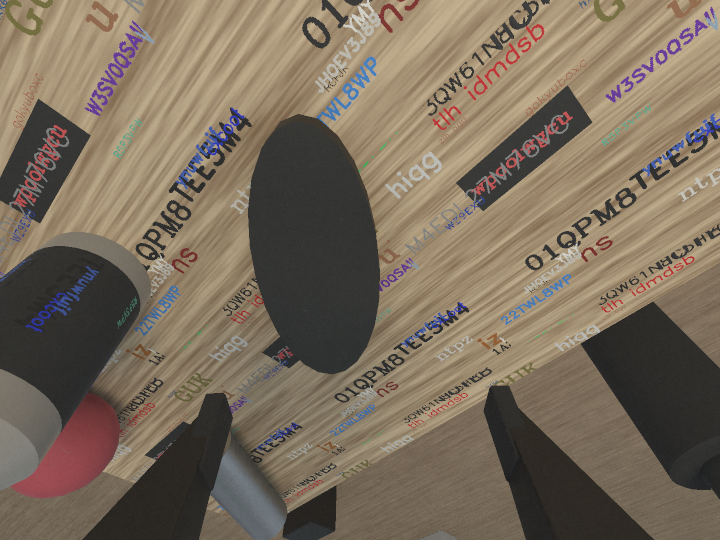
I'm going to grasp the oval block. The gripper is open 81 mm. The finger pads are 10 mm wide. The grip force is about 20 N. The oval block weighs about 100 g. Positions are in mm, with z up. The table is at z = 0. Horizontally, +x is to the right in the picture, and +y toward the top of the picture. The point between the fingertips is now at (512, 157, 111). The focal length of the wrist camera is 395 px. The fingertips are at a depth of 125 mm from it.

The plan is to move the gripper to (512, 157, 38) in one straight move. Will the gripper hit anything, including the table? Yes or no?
No
